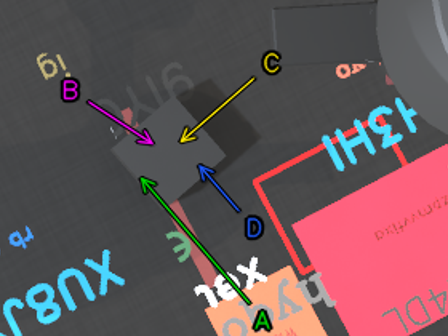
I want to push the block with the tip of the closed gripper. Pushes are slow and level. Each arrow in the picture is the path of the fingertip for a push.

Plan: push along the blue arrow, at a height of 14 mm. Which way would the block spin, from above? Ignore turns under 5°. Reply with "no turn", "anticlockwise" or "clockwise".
anticlockwise
